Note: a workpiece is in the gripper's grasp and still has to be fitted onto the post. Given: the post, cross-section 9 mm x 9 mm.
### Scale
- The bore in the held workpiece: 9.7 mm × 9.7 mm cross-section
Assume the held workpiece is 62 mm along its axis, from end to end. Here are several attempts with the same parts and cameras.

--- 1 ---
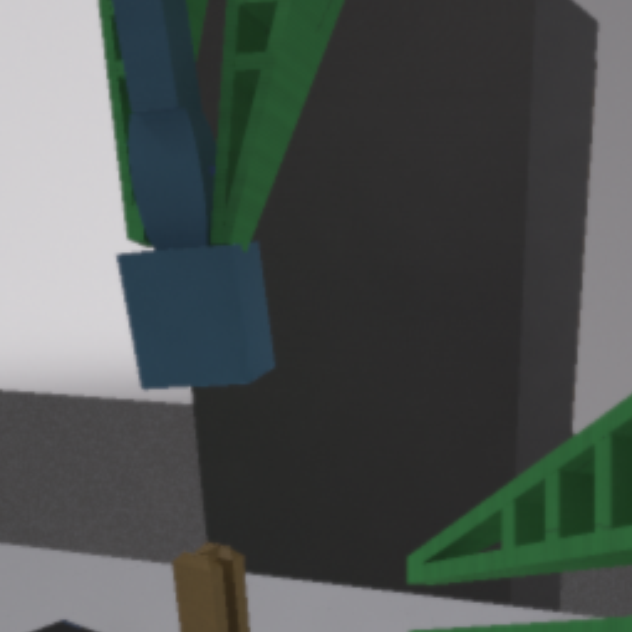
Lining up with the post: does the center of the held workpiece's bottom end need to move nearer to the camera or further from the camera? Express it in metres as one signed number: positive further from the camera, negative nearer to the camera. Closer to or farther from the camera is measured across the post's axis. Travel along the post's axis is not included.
0.003
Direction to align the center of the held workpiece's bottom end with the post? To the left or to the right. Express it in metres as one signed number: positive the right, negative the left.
-0.003
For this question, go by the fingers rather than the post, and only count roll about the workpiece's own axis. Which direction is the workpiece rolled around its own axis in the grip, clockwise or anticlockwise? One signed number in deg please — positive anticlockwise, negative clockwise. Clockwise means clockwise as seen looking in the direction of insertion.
25
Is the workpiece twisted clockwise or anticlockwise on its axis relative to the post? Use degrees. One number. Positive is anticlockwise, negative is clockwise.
25
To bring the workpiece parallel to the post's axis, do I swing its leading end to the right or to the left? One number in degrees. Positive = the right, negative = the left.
-4
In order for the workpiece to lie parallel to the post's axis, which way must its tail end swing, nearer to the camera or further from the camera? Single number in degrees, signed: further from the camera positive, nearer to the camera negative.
-3

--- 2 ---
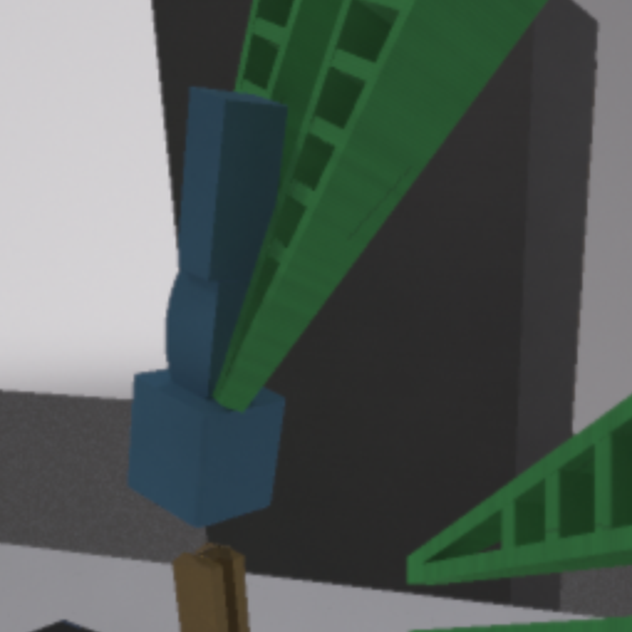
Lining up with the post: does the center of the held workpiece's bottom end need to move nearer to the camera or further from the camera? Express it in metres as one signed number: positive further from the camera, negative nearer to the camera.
0.000
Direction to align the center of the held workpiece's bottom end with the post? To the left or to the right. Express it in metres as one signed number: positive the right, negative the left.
0.000
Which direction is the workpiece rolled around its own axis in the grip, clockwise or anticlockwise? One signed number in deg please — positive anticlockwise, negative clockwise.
23
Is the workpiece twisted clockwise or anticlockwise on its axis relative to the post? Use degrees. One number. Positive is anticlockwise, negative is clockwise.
-7
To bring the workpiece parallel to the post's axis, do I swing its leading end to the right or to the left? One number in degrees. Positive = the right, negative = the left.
10
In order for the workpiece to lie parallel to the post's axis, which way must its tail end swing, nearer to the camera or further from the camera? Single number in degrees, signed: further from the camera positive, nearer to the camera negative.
10

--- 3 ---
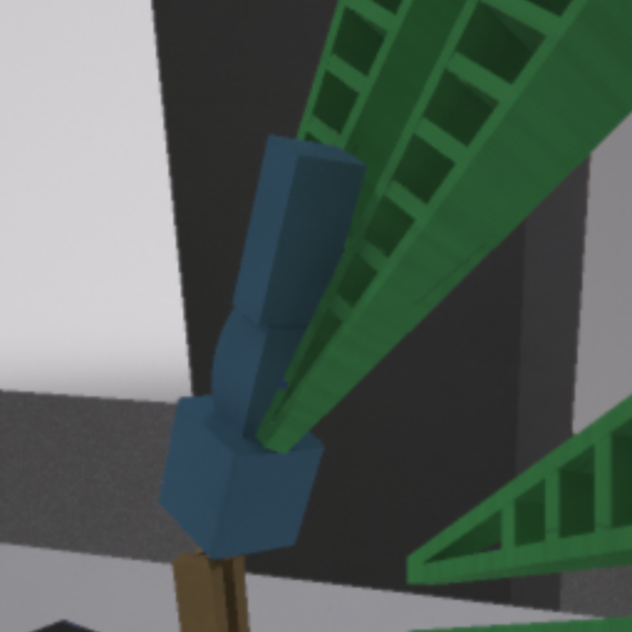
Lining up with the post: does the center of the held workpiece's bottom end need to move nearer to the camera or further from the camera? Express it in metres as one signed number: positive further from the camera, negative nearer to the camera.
0.003
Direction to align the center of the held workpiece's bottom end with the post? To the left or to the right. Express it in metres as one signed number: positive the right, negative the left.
-0.004
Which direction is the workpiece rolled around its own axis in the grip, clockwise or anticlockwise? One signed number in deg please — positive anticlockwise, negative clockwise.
11
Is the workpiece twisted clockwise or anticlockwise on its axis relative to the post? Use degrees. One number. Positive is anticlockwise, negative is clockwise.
-16
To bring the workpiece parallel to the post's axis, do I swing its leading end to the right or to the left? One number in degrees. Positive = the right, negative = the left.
16
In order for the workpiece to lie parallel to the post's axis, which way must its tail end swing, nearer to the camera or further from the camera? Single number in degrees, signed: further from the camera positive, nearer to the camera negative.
15

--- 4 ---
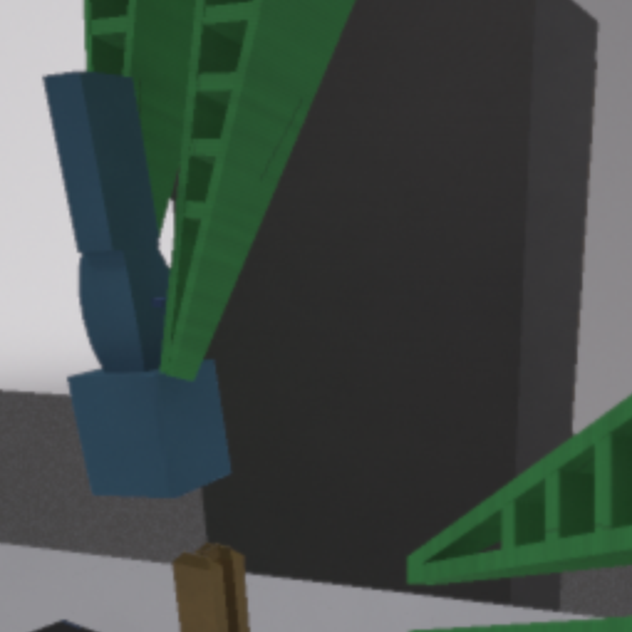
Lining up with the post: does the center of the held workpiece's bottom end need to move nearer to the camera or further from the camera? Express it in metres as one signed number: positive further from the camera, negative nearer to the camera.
-0.004
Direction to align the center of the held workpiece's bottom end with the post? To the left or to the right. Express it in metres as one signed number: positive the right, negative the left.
0.006
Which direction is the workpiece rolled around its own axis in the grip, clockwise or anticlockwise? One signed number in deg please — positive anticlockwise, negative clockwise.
23
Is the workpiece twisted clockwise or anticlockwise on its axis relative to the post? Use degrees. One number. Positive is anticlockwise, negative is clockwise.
7
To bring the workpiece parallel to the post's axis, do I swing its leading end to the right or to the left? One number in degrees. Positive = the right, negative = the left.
-3
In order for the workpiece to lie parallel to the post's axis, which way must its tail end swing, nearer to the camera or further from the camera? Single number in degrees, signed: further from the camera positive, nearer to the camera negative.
-3
